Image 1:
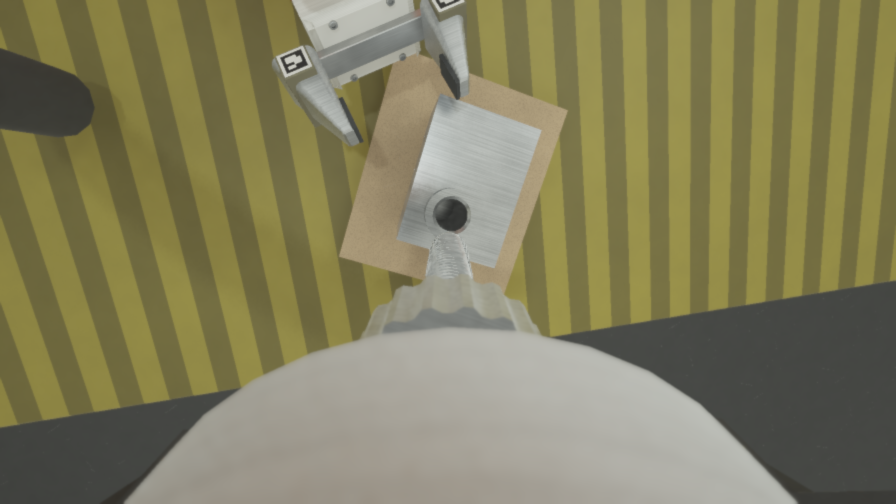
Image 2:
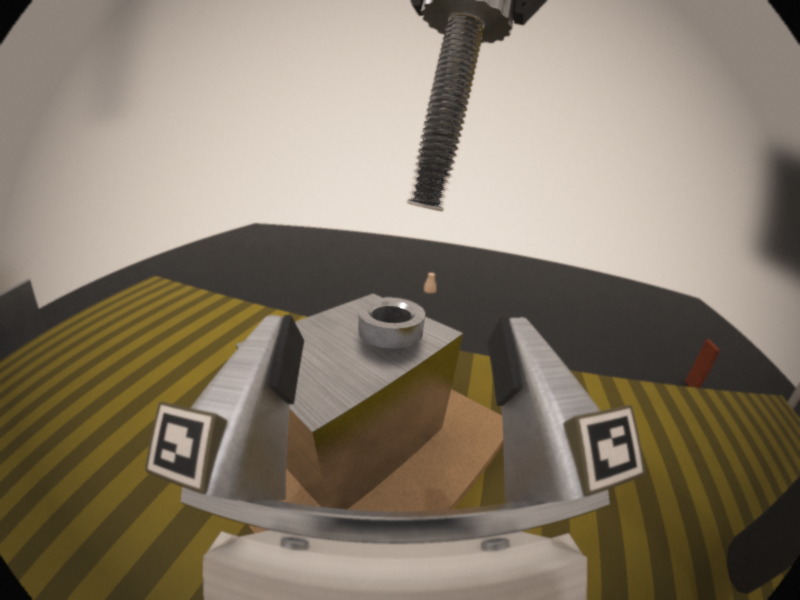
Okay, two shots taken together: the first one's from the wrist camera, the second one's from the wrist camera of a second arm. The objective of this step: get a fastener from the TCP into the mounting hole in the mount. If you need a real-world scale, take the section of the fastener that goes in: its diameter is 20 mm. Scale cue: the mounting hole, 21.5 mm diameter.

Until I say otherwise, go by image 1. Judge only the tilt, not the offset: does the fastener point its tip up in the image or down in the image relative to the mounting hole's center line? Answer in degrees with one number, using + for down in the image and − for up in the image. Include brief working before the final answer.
Tip at (448, 250)
50 mm back along its center line: (449, 283)
If it were straight, that would be at (463, 272)
The difference has a component of 11.0 px down in the image
At about 2.42 px/mm, that's 11.0 / 2.42 = 4.5 mm
Its rear end leans asin(4.5 / 50) = 5° that way, so its tip points up in the image
So: -5
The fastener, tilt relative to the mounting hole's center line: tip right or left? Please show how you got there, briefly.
Tip at (448, 250)
50 mm back along its center line: (449, 283)
If it were straight, that would be at (463, 272)
The difference has a component of 13.7 px left
At about 2.47 px/mm, that's 13.7 / 2.47 = 5.5 mm
Its rear end leans asin(5.5 / 50) = 6° that way, so its tip points right
So: Right
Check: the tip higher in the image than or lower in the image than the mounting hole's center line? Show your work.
Tip at (448, 250), mounting hole at (452, 215)
Gap along the axis ≈ 54.5 mm
Pushed straight in, it lands at (438, 235)
Its miss has a component of 19.6 px down in the image
Scale that way ≈ 1.51 px/mm
Offset = 19.6 / 1.51 = 13.0 mm
So: Lower
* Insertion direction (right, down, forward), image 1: [-0.12, -0.18, 0.98]
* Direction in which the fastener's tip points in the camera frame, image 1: [0.00, -0.27, 0.96]
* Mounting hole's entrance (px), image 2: (391, 311)
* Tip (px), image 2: (425, 207)
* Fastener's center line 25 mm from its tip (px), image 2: (435, 158)
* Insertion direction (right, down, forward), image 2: [-0.07, 0.91, 0.41]
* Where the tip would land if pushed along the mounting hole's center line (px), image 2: (415, 306)
